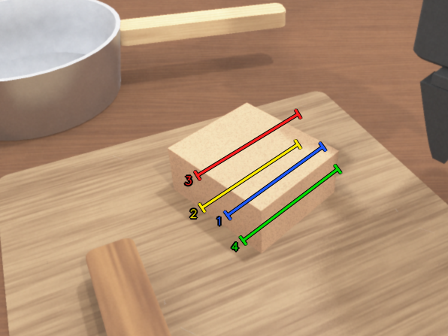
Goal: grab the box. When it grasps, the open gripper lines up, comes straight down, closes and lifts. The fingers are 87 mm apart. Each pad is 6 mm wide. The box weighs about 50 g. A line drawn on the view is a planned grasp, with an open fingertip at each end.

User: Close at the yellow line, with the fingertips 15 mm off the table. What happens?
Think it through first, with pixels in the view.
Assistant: Open fingertips: [201, 207] and [297, 144]
Way in: clear.
The fingers overlap it by 20 mm from their tips.
Width at the pads: 70 mm
Once gripped, the pads press on it head-on.
Weight: about 50 g
Center of mass: [253, 170], 1 mm horizontally from the middle of where it's gripped
The pads can hold that.
Answer: It's held firmly, and lifts cleanly.
